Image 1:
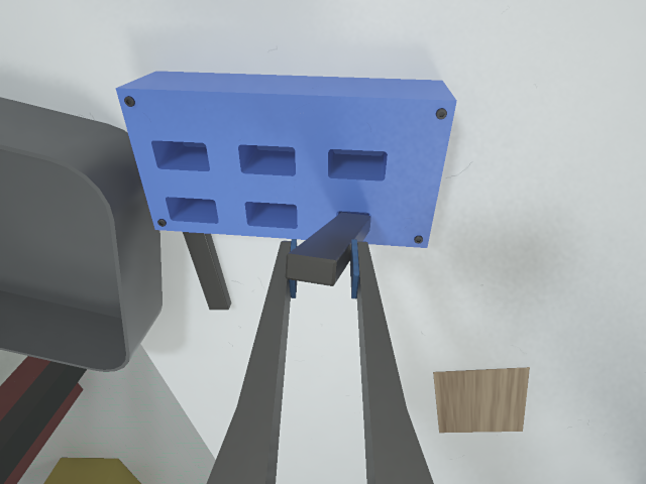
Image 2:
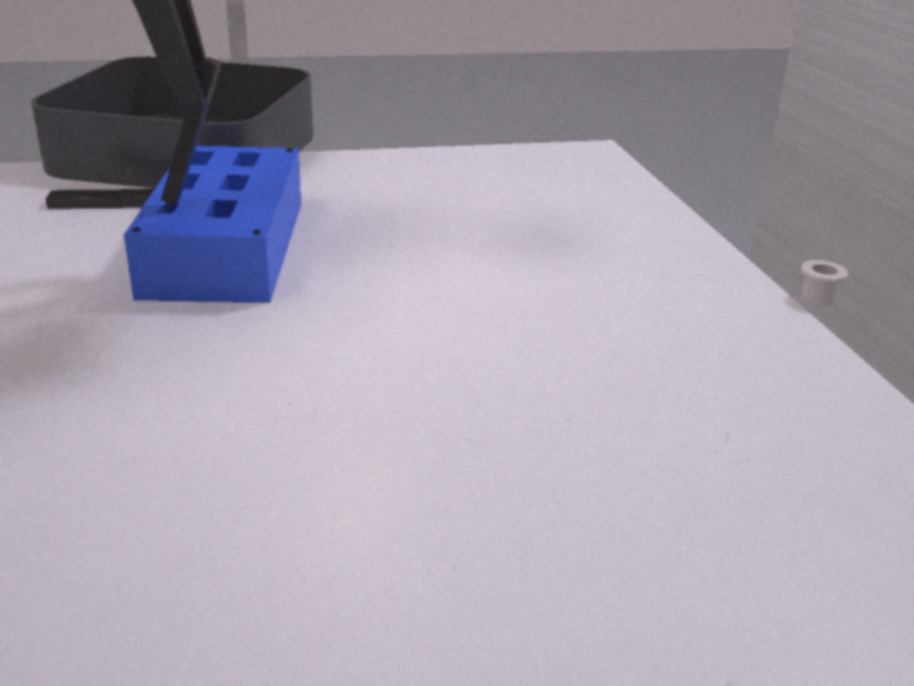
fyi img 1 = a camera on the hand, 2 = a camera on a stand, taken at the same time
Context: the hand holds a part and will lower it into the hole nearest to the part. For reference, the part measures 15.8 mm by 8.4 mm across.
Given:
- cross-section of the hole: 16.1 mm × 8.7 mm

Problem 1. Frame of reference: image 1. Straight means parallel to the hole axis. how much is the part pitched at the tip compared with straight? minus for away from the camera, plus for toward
-20°

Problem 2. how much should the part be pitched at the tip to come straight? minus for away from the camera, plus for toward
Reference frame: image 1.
+20°

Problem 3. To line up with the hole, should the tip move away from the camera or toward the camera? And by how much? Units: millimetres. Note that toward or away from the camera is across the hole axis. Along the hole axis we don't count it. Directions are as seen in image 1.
Away, 2.1 mm

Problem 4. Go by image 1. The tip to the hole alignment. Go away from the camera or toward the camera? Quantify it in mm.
Away, 2.1 mm

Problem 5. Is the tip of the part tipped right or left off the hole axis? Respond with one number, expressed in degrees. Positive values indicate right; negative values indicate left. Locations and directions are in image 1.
+9

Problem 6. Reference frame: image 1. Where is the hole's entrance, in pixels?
[353, 220]

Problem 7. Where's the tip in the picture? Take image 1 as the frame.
[355, 221]

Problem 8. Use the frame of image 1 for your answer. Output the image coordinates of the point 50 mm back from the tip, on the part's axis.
[333, 245]

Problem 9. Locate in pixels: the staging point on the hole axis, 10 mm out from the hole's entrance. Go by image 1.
[352, 230]

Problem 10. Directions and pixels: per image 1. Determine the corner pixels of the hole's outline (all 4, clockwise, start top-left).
[338, 212], [369, 214], [368, 228], [337, 226]

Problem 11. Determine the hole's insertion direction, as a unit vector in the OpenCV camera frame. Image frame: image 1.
[0.10, -0.56, 0.82]

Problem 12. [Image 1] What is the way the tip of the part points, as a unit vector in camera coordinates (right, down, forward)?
[0.25, -0.23, 0.94]

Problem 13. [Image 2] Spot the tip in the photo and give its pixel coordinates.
[170, 200]

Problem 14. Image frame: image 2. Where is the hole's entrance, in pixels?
[167, 207]

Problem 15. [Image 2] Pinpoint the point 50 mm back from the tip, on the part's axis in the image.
[195, 116]

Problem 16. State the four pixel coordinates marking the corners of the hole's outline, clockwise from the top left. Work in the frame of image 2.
[163, 202], [178, 202], [172, 212], [156, 212]

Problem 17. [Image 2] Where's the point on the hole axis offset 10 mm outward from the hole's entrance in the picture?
[165, 190]

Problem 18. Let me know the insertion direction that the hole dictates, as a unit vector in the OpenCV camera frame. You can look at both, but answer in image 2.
[-0.03, 0.87, 0.49]

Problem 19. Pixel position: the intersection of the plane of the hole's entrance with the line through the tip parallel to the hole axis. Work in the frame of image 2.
[171, 208]

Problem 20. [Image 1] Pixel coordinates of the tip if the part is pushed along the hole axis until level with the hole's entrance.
[355, 217]

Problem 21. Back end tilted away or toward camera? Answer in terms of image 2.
away

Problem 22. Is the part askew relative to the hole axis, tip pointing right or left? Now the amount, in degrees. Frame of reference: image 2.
Left, 22 deg
